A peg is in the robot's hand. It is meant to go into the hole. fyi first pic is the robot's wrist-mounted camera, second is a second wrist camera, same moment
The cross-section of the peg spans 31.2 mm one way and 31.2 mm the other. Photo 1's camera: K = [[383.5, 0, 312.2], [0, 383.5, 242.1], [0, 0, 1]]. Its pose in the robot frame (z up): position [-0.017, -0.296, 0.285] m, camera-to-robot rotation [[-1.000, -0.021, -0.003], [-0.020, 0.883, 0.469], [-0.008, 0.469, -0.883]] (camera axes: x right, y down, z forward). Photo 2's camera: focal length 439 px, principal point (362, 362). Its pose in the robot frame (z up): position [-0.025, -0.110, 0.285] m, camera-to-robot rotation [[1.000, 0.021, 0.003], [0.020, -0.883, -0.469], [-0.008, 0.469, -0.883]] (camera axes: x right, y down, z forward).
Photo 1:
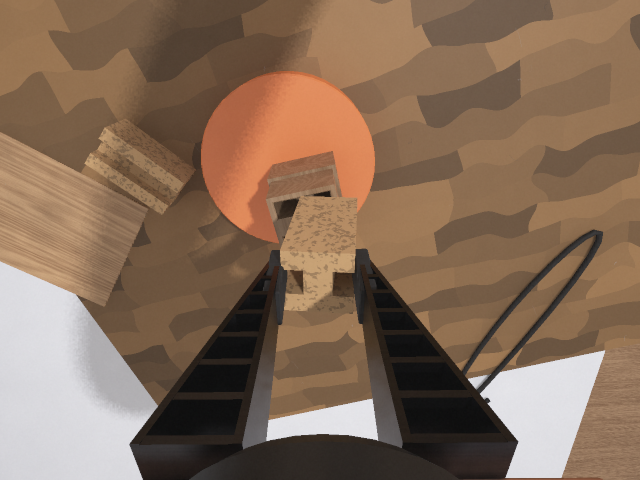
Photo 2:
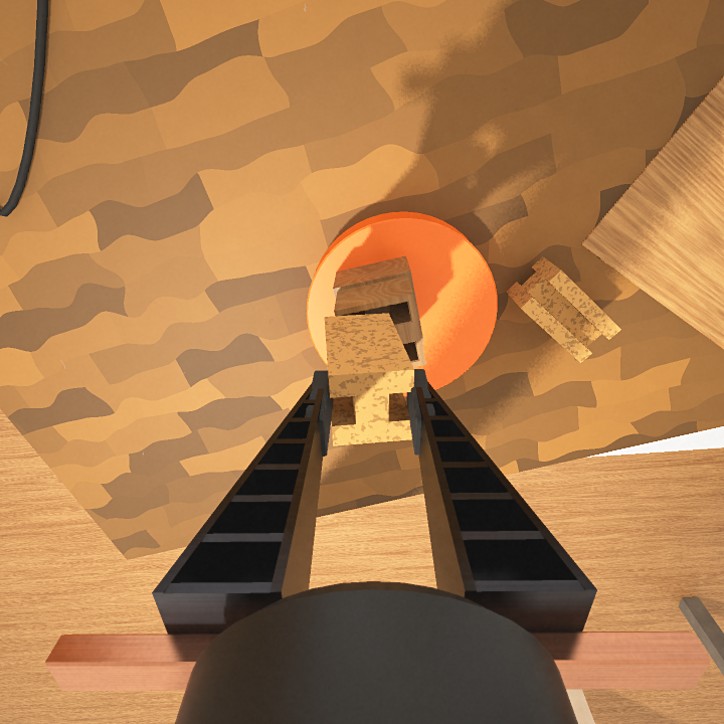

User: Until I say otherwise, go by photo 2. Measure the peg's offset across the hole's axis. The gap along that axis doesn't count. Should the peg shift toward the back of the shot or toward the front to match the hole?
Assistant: Toward the front
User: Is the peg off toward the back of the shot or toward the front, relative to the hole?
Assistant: Toward the back
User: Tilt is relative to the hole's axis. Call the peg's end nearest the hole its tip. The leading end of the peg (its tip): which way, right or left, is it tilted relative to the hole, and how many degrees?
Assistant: Left, 6°
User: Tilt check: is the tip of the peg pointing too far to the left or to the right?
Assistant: left
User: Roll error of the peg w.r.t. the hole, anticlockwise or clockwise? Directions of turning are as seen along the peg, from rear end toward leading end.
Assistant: Clockwise
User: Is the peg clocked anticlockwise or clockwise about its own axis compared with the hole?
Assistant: Clockwise
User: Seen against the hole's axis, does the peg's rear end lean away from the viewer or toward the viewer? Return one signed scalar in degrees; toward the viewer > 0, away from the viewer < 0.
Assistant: +1
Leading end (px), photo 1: (328, 222)
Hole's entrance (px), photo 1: (307, 223)
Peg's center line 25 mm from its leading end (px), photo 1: (324, 244)
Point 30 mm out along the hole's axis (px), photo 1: (306, 248)
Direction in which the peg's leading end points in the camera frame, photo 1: [0.12, -0.49, 0.87]
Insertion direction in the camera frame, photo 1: [0.01, -0.47, 0.88]
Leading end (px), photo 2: (357, 344)
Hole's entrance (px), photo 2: (381, 338)
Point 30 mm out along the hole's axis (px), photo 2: (383, 367)
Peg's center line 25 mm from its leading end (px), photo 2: (362, 367)
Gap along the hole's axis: 3.1 mm
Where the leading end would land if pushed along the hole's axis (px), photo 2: (357, 341)
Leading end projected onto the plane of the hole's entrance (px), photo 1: (328, 220)
